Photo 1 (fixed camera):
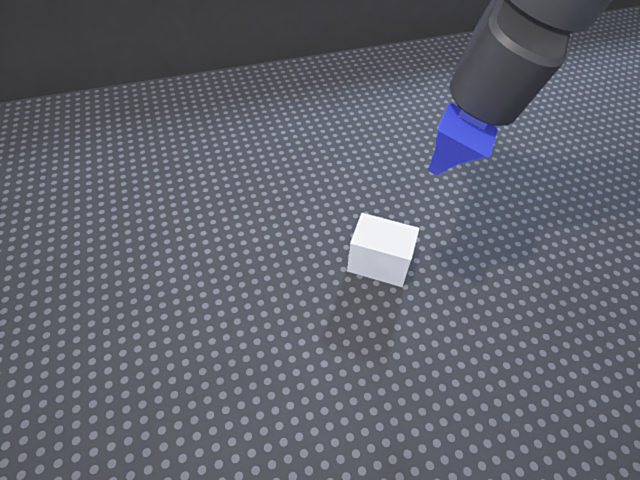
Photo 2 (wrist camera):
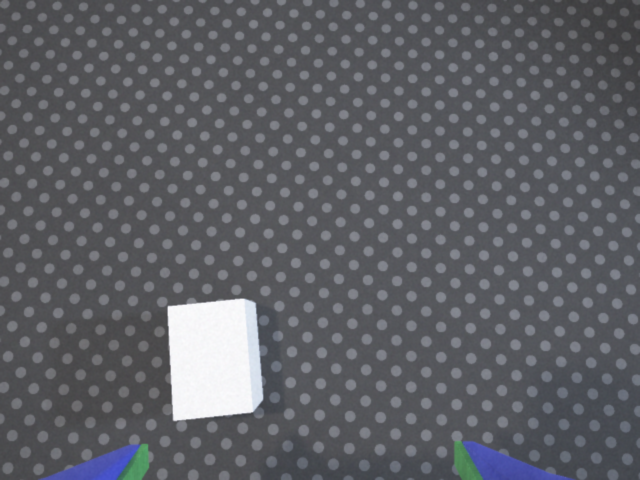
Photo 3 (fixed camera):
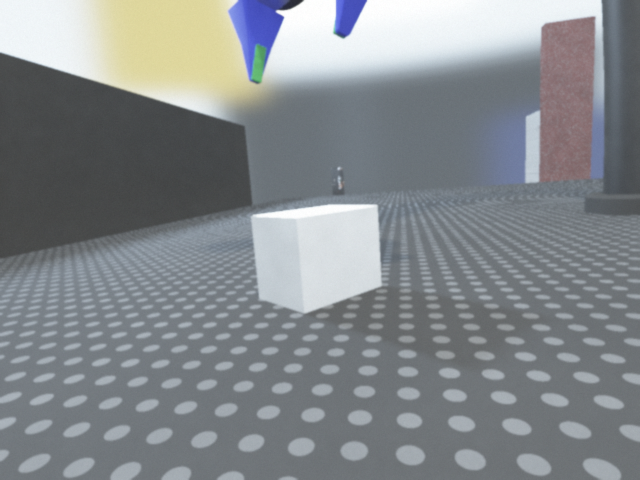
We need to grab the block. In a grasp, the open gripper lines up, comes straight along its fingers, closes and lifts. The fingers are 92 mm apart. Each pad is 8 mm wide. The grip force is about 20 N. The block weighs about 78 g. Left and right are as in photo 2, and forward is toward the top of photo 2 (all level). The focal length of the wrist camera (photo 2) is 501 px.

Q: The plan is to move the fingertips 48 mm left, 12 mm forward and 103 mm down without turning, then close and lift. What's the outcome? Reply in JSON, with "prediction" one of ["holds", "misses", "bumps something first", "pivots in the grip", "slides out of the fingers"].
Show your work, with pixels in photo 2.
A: Open fingertips: (125, 378) and (306, 377)
Their height above the table: 28 mm
Way in: clear.
The fingers overlap it by 17 mm from their tips.
Width at the pads: 38 mm
Once gripped, the pads press on it about 5° from head-on.
Weight: about 78 g
Center of mass: (218, 355)
The pads can hold that.
Answer: {"prediction": "holds"}
